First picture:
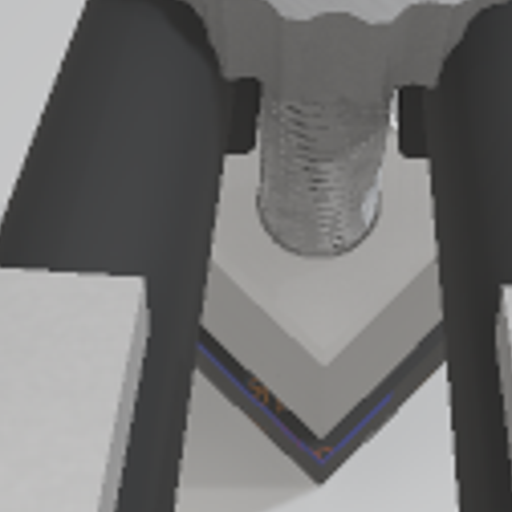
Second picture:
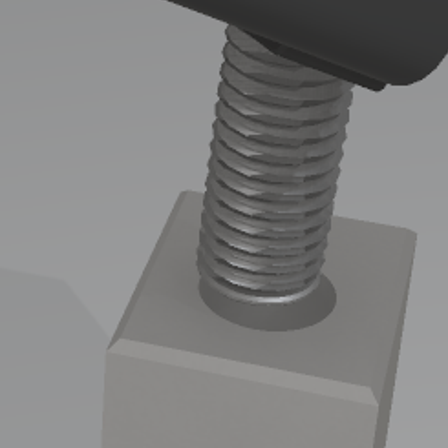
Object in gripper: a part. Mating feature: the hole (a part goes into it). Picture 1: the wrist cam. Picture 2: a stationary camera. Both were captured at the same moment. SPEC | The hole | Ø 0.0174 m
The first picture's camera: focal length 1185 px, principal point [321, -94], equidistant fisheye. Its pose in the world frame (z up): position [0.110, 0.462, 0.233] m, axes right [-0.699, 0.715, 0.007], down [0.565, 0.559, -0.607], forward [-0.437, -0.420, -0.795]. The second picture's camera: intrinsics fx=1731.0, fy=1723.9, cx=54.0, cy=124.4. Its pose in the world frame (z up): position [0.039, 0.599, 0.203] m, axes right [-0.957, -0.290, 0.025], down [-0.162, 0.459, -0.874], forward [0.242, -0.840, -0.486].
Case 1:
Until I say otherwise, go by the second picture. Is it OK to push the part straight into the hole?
No. Tilt the part's rear end 2 deg left, pivoting on its tip. Move the part 1 mm right and 1 mm away from the camera. Then guide it straight in.

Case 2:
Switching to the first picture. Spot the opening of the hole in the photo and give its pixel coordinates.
[318, 201]

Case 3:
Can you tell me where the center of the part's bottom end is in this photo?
[318, 203]

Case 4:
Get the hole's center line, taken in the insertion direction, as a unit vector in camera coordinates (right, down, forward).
[-0.01, 0.61, 0.80]

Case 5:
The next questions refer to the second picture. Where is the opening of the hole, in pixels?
[267, 290]

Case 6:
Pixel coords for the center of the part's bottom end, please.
[257, 272]

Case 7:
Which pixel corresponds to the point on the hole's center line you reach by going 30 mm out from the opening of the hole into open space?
[288, 80]

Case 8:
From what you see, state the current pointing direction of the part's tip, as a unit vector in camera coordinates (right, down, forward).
[-0.07, 0.87, 0.49]

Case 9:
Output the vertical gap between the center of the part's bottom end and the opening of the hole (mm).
3 mm

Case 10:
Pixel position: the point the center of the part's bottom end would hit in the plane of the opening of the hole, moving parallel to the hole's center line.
[255, 294]

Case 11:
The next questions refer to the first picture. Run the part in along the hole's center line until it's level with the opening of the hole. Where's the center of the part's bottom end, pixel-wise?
[318, 212]

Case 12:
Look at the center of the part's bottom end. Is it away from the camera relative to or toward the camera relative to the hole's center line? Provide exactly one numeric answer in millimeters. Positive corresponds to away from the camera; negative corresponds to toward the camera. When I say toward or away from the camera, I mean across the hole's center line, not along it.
-2

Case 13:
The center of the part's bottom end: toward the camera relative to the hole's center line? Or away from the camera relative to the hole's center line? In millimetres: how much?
toward, 2 mm
